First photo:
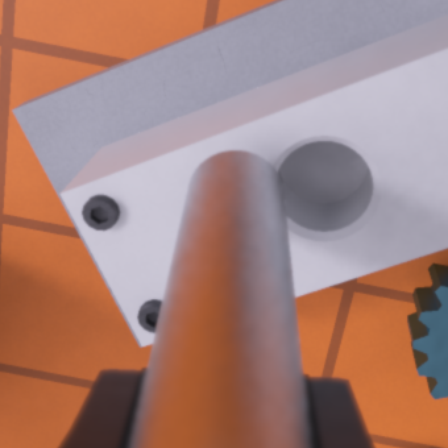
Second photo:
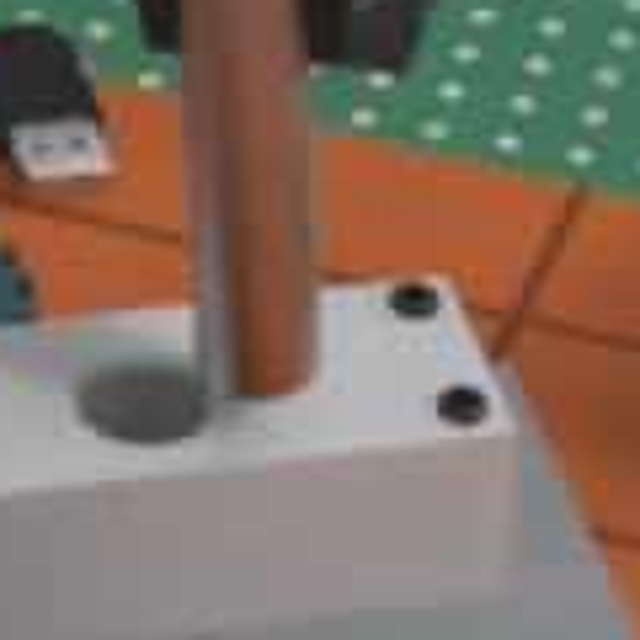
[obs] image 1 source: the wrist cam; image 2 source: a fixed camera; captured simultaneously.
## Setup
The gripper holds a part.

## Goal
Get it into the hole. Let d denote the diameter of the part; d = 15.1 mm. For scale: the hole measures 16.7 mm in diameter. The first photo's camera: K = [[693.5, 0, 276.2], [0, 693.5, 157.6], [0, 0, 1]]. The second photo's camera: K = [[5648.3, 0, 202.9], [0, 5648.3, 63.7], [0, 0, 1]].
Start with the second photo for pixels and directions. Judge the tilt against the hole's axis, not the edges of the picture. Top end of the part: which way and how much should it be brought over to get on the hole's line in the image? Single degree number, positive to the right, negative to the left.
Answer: 5°
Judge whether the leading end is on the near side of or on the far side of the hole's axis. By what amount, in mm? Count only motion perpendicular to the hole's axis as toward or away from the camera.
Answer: 4.1 mm to the near side
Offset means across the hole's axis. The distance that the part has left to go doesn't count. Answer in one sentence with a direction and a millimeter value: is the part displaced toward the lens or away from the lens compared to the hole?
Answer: It is displaced 4.1 mm toward the lens.
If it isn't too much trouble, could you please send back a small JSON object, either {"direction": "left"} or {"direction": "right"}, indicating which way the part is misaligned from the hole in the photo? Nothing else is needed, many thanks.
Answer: {"direction": "right"}
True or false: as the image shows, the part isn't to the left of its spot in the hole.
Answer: True
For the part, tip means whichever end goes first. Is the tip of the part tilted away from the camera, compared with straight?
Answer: No
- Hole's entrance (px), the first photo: (324, 190)
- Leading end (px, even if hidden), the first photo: (235, 192)
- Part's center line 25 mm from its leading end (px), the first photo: (231, 273)
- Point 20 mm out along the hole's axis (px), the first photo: (325, 244)
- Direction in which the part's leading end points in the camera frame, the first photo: [-0.03, -0.36, 0.93]
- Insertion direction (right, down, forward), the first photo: [0.05, -0.34, 0.94]
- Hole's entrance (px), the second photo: (145, 396)
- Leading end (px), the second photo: (259, 370)
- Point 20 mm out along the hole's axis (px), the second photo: (150, 262)
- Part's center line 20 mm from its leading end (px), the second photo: (253, 231)
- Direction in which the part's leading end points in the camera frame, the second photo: [0.04, 0.85, 0.52]
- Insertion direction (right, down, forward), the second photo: [-0.04, 0.83, 0.55]
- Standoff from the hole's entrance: 7.7 mm
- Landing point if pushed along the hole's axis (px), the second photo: (256, 422)
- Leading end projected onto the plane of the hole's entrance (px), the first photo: (240, 175)
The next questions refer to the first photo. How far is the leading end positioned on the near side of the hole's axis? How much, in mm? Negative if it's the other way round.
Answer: 0.9
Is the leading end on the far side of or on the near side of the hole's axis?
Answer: Near side
